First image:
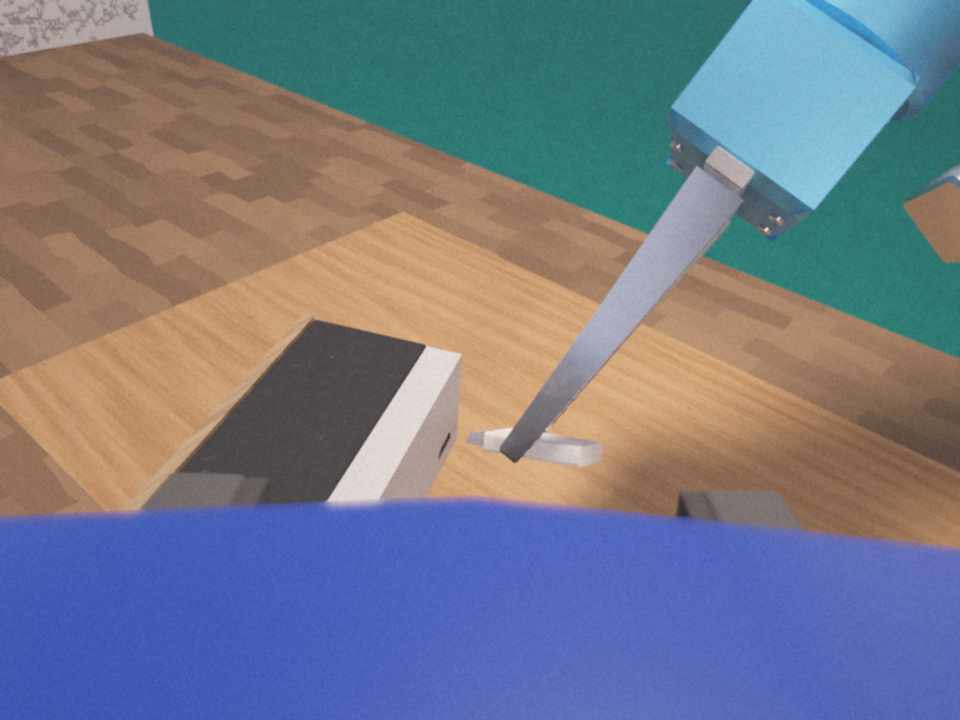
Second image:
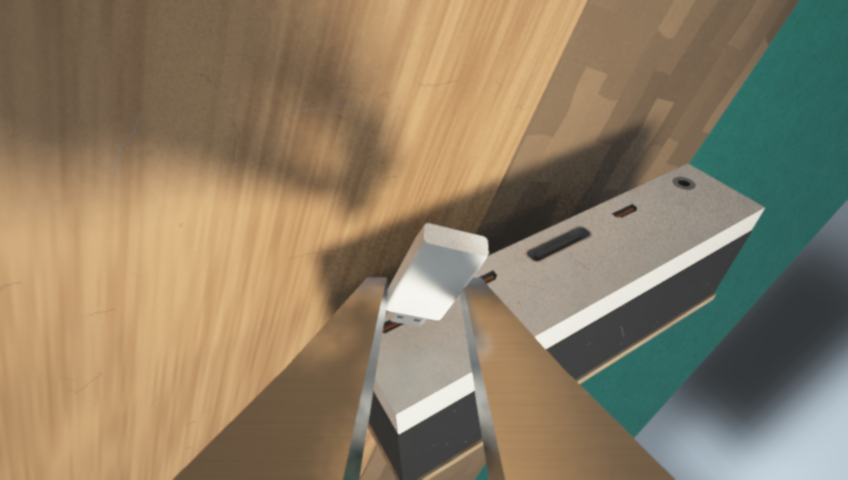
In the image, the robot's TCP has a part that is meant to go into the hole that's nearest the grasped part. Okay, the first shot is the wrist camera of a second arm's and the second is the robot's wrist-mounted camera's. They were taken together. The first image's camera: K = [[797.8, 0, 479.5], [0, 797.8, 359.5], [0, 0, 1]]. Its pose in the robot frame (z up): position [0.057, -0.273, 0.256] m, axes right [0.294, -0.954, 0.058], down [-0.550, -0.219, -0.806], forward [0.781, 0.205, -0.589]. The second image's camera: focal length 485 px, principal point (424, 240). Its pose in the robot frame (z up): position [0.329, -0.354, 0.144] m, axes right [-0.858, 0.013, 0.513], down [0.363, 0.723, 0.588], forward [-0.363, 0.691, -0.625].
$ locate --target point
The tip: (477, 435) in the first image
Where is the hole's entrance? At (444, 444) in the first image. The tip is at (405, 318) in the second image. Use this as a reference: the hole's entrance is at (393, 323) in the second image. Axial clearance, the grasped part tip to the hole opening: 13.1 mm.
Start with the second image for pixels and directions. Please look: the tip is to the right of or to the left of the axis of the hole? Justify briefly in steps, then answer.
Tip at (405, 318), hole at (393, 323)
Gap along the axis ≈ 13.1 mm
Pushed straight in, it lands at (406, 340)
Its miss has a component of 11.4 px to the right
Scale that way ≈ 2.64 px/mm
Offset = 11.4 / 2.64 = 4.3 mm
So: Right
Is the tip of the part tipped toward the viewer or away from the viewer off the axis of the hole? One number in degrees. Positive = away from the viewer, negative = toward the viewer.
11
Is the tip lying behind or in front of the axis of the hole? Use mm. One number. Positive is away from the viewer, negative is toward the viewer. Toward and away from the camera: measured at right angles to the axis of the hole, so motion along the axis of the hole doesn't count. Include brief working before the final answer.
The second image: tip at (405, 318), hole at (393, 323)
The first image: tip at (477, 435), hole at (444, 444)
Let g be the gap along the axis, d the offset away from the second image's camera, and s the offset to the right in the second image
s ≈ 4.3 mm
In the second image it looks 1.3 mm out along the axis: 0.6 g + 0.8 d - 0.02 s = 1.3
In the first image it looks 11.3 mm out along the axis: 0.98 g + 0.07 d - 0.21 s = 11.3
Solving: g = 13.0 mm, d = -8.0 mm
So: -8.0
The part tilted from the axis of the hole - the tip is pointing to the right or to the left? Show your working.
Tip at (405, 318)
30 mm back along its center line: (434, 274)
If it were straight, that would be at (401, 259)
The difference has a component of 31.4 px to the right
At about 3.22 px/mm, that's 31.4 / 3.22 = 9.8 mm
Its tail end leans asin(9.8 / 30) = 19° that way, so its tip points to the left
So: Left
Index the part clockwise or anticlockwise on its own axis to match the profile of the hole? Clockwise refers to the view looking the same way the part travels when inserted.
Anticlockwise
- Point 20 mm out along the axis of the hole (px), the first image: (492, 456)
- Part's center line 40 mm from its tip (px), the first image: (569, 451)
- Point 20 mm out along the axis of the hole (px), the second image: (390, 289)
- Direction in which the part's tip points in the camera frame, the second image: [-0.33, 0.58, 0.75]
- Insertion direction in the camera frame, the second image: [0.01, 0.72, 0.69]
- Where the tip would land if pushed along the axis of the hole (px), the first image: (445, 427)
